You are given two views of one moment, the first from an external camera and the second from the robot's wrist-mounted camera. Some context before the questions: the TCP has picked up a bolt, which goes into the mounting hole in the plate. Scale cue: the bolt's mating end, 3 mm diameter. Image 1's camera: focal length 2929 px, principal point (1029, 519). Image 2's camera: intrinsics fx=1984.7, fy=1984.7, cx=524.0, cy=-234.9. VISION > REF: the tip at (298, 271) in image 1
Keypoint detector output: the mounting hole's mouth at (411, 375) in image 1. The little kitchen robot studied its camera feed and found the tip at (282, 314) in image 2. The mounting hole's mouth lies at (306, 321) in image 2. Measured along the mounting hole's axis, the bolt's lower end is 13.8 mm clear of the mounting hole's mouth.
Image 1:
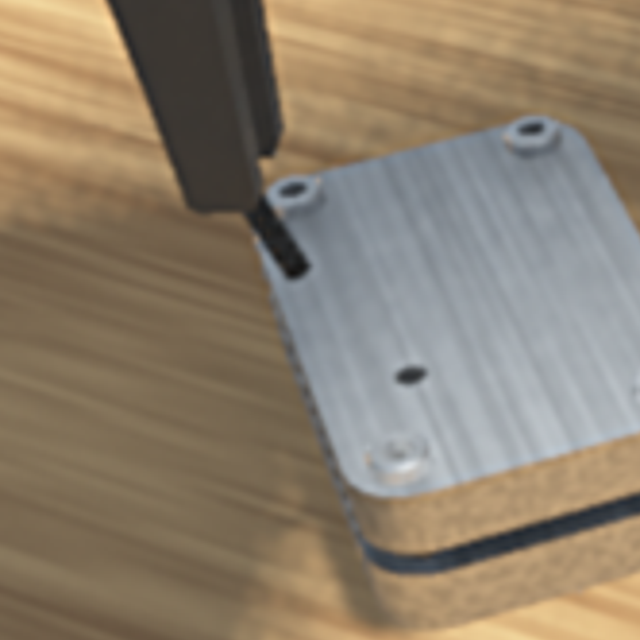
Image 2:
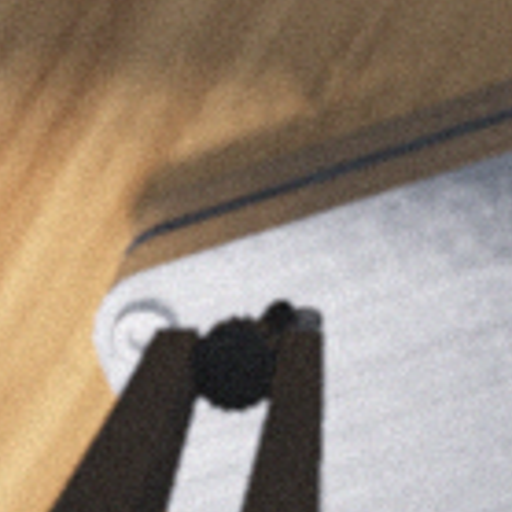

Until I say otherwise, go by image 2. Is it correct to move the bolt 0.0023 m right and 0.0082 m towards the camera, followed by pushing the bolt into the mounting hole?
Not yet. That move goes the wrong way. Tilt the bolt's back end 8.8° right and 14.4° away from the camera, pivoting on its tip. Shift the bolt 0.0023 m right and 0.0082 m away from the camera. Then slide it straight in.
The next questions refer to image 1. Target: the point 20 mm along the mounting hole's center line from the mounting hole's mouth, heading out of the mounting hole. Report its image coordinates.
(372, 210)
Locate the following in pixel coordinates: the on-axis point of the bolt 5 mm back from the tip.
(273, 234)
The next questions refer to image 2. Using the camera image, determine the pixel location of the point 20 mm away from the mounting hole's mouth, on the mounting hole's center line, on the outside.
(280, 443)
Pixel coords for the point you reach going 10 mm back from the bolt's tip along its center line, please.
(255, 344)
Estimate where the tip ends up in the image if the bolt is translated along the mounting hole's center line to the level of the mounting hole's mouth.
(300, 238)
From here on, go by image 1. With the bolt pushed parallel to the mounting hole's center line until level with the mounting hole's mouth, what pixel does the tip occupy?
(327, 383)
